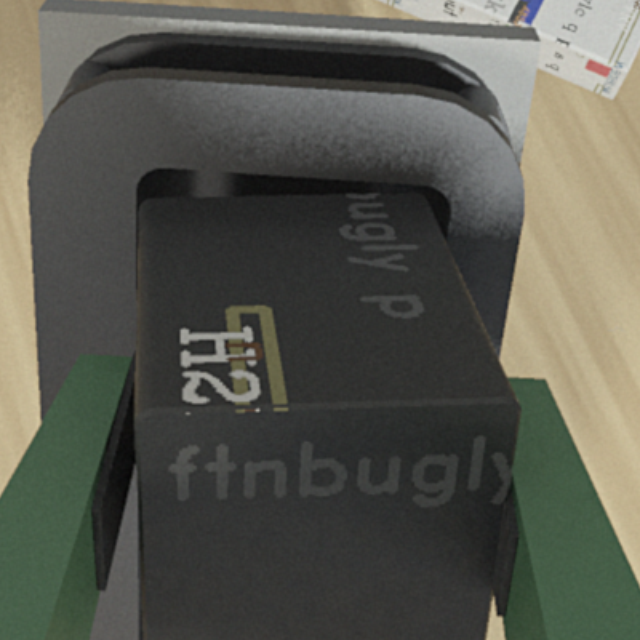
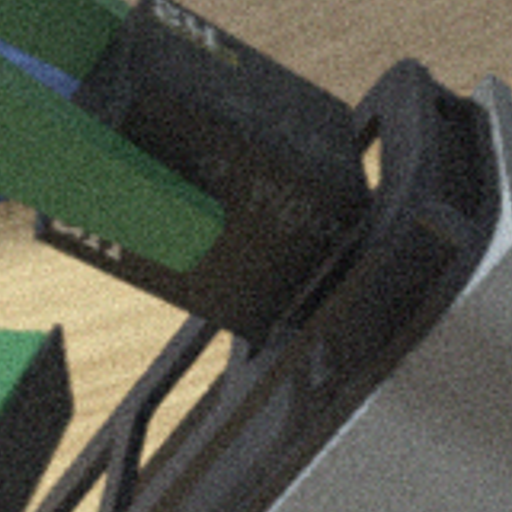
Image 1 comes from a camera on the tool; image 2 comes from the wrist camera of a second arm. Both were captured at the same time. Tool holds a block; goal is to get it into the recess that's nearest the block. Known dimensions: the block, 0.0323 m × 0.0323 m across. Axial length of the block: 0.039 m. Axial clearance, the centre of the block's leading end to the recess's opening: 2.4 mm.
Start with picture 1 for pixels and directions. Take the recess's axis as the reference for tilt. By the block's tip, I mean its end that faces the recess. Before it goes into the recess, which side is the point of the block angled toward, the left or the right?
It's angled toward the left.
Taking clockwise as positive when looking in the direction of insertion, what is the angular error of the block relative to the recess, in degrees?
-2°
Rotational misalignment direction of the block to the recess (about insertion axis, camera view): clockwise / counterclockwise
counterclockwise
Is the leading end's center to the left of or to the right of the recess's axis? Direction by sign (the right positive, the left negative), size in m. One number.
-0.0005
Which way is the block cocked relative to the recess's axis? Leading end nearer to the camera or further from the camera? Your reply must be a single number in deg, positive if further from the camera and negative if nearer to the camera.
1
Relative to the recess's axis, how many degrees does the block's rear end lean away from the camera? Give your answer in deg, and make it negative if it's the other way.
-1
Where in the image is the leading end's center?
[280, 317]
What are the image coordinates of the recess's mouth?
[285, 311]
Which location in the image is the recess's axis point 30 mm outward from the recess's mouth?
[271, 475]
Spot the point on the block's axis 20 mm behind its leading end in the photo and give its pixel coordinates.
[299, 421]
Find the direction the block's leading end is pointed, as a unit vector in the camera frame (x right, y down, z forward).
[-0.07, -0.48, 0.87]
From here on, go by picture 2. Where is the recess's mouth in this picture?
[314, 233]
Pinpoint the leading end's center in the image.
[304, 221]
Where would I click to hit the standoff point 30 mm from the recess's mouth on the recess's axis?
[157, 136]
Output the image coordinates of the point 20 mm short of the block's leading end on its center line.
[200, 165]
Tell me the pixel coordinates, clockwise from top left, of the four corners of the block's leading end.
[350, 101], [376, 203], [255, 350], [244, 237]
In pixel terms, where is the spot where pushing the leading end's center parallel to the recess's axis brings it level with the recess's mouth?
[317, 229]
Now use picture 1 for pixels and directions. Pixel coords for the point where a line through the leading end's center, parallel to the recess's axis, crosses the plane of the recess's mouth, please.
[281, 306]
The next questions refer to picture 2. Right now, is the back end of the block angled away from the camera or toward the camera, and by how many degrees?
Toward the camera, 8 degrees
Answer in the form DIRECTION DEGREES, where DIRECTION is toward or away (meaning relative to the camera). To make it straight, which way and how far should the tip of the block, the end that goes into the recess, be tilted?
toward 8
